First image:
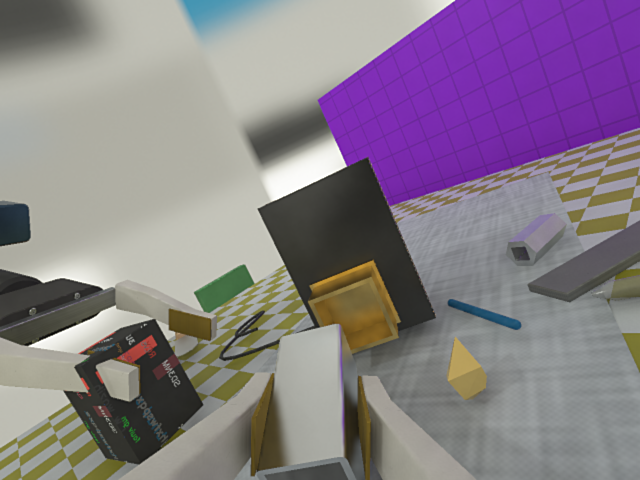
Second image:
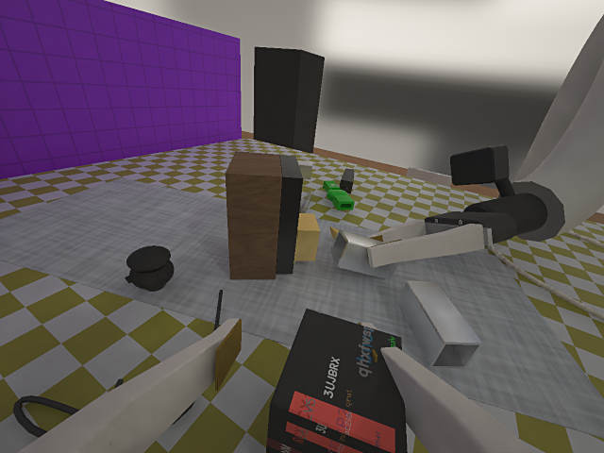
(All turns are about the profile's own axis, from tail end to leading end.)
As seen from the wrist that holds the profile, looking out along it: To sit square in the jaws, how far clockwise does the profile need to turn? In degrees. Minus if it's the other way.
18
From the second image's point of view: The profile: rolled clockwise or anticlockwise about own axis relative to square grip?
Clockwise
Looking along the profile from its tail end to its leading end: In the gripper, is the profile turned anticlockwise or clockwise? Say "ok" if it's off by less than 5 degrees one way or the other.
Anticlockwise
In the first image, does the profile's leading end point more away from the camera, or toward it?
Away
